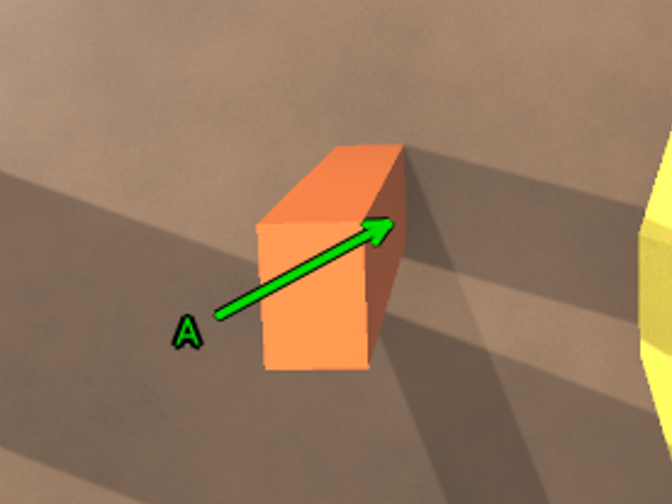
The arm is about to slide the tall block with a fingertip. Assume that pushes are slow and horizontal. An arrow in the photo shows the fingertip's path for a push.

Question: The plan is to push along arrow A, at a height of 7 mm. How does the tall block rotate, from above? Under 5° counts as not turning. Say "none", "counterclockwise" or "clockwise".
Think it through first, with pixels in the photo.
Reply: The push goes from (218, 315) to (387, 223).
In the photo, it goes mostly right.
The center of mass is at (349, 233). Projected to the push's height, it's at (369, 197).
The push's line passes below the center of mass.
Pushing right, below the center of mass, turns it counterclockwise.
Answer: counterclockwise
